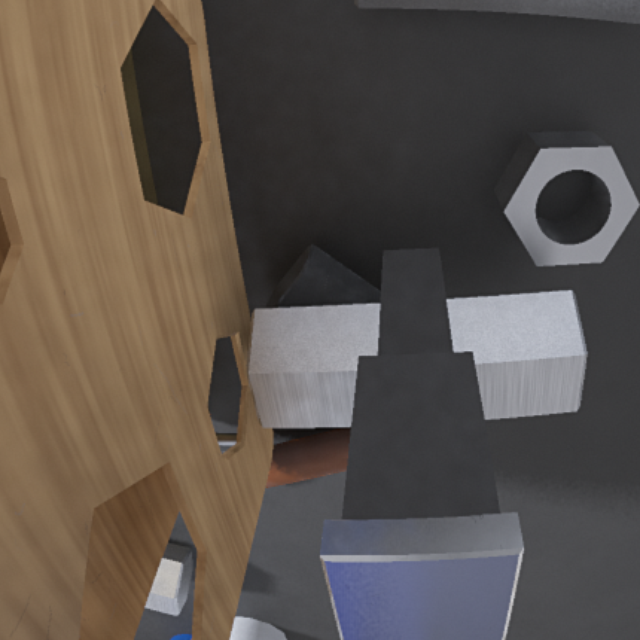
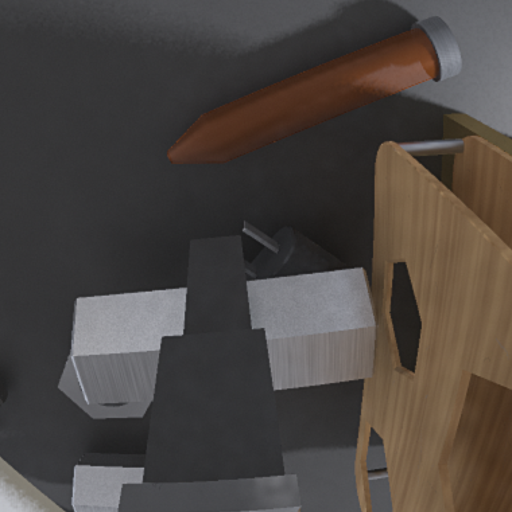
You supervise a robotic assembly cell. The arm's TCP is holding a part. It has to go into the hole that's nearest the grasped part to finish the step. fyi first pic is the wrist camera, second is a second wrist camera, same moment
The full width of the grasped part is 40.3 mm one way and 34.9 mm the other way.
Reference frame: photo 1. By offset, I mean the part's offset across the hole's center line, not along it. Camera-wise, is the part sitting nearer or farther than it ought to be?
farther

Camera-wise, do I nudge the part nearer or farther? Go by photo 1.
nearer

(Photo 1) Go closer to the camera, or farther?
Closer.

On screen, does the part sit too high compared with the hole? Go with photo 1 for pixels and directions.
Yes

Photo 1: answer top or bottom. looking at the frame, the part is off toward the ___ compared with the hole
top

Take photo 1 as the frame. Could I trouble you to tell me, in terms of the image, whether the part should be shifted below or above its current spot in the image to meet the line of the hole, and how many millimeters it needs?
Below, 9 mm
